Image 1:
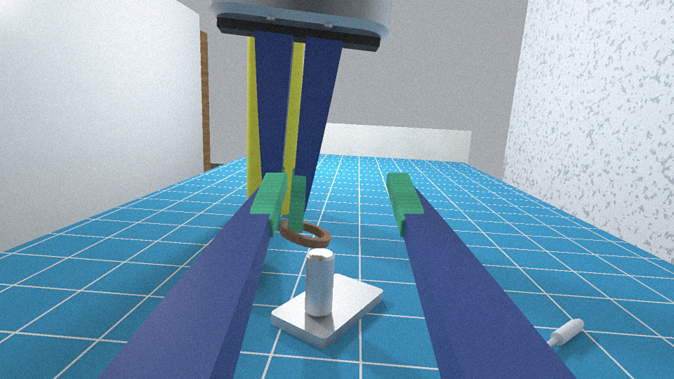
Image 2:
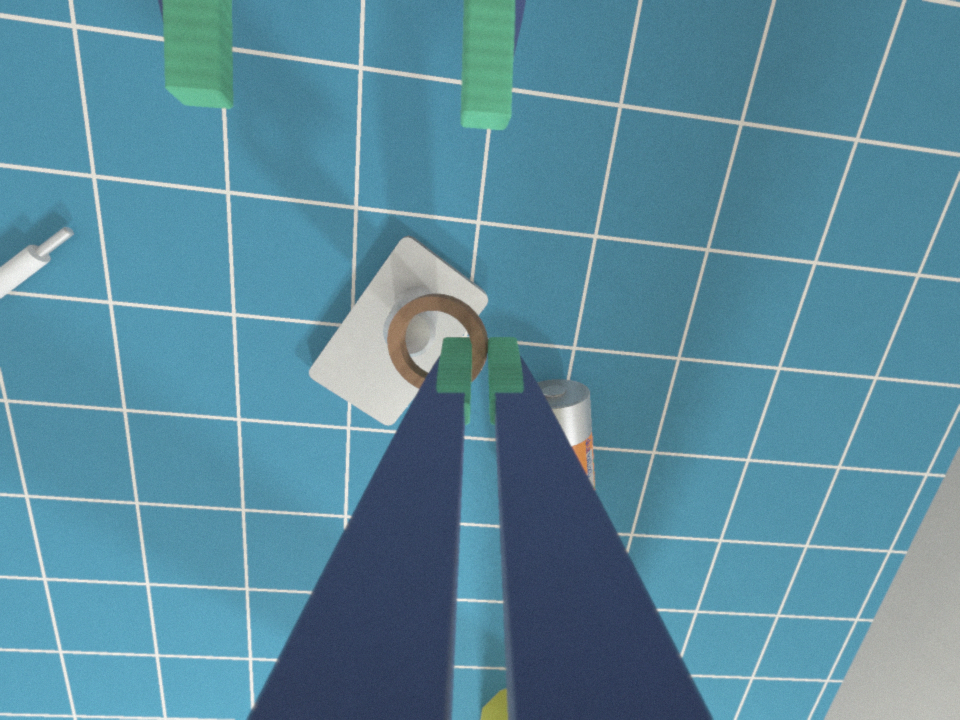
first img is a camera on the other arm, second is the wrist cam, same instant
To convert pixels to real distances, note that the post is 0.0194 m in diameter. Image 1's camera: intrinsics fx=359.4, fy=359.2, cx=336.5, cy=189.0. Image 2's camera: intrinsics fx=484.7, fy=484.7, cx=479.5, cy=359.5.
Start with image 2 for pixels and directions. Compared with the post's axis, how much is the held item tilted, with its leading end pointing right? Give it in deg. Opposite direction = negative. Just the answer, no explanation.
14

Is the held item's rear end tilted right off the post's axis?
No

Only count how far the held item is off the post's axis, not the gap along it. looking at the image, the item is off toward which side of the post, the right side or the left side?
the right side

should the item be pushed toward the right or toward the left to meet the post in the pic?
toward the left

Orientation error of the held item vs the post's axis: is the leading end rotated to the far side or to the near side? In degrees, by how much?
4° to the near side

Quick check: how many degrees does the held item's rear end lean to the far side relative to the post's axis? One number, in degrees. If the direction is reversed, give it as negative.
4
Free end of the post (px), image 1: (320, 252)
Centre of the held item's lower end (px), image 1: (304, 237)
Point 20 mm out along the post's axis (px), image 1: (322, 224)
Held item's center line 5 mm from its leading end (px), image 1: (306, 230)
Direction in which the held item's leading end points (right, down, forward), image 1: [-0.31, 0.94, 0.18]
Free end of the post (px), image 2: (408, 333)
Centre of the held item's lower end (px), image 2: (439, 342)
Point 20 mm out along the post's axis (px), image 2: (403, 350)
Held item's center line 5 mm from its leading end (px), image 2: (435, 346)
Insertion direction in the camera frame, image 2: [-0.05, -0.33, 0.94]
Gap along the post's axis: 11 mm
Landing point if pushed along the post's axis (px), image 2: (440, 333)
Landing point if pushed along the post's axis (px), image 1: (303, 252)

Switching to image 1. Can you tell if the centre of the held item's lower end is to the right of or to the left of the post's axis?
Left

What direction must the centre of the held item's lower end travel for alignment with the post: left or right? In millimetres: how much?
12 mm right

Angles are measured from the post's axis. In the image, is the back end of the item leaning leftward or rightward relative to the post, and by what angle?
Rightward, 15°

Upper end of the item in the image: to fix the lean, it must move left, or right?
left
